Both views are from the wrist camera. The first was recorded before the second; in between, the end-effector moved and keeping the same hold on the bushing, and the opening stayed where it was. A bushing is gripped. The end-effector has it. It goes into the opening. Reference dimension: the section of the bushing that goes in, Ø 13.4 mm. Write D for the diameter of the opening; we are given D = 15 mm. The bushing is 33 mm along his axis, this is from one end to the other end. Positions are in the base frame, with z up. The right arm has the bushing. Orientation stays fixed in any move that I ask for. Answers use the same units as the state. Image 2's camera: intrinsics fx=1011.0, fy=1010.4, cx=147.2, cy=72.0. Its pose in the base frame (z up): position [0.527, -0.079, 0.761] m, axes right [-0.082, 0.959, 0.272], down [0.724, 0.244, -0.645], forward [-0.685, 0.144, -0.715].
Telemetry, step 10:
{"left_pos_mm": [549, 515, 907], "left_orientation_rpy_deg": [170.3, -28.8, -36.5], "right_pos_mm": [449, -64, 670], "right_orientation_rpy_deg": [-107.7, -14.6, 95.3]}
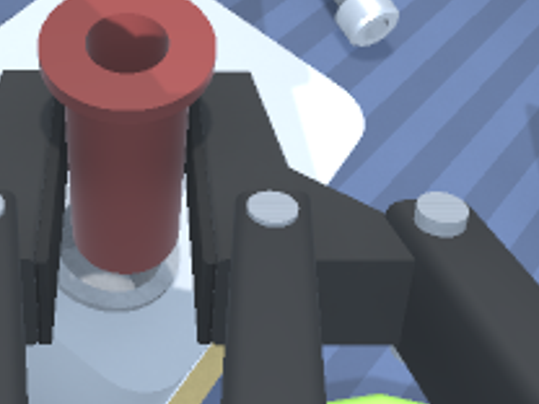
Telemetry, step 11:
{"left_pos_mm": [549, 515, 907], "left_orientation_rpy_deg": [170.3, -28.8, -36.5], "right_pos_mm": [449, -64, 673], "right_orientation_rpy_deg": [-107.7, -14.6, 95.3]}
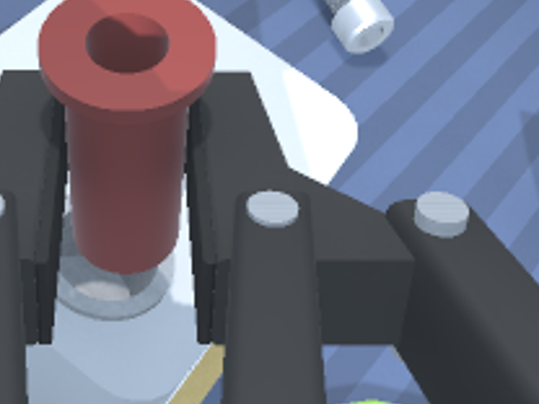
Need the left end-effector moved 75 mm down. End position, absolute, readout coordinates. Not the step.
[549, 515, 832]
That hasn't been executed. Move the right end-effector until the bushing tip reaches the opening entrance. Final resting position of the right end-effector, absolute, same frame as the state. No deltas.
[446, -64, 662]
